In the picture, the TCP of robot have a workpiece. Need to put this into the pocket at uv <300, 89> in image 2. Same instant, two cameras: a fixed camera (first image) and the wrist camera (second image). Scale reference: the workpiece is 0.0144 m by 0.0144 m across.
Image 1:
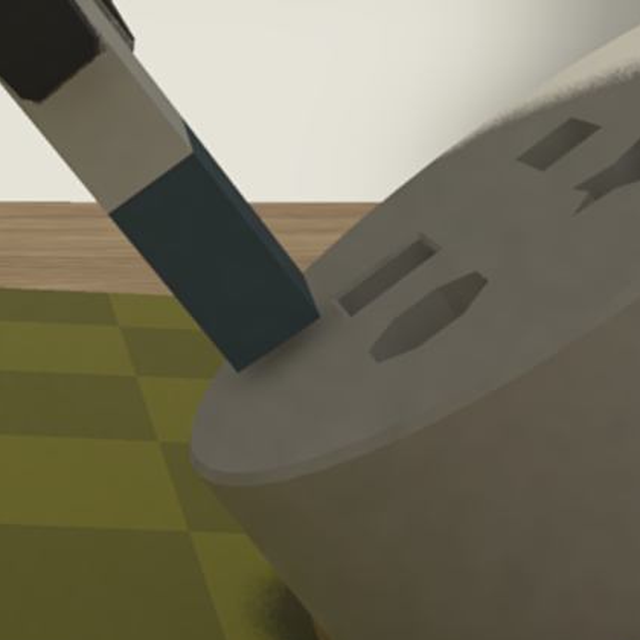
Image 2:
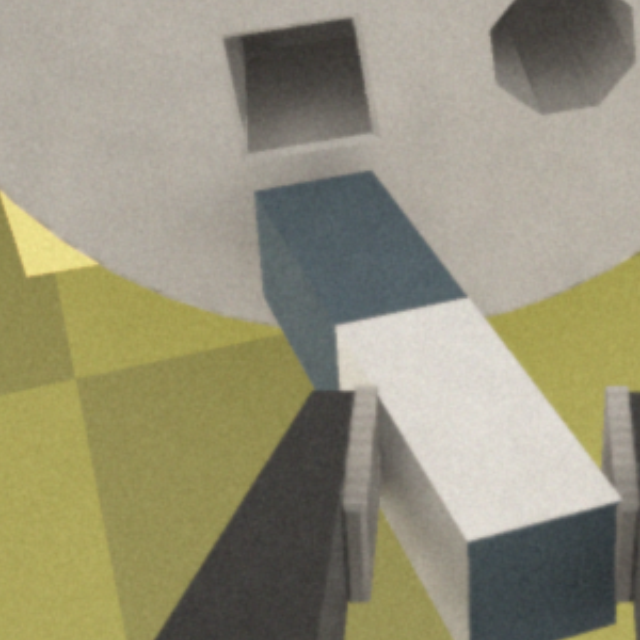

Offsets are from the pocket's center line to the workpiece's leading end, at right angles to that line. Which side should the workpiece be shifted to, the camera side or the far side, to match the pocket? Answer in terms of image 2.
The camera side, 17.1 mm.
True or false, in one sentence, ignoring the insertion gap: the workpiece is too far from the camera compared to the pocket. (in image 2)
True, it is too far from the camera.
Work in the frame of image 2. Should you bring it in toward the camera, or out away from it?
In toward the camera
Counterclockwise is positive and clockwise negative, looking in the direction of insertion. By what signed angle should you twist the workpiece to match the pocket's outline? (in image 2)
+7°
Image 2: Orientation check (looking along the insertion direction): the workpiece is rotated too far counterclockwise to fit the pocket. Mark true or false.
False
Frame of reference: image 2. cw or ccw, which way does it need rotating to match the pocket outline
ccw
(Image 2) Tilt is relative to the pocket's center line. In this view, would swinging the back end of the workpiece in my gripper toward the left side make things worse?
No
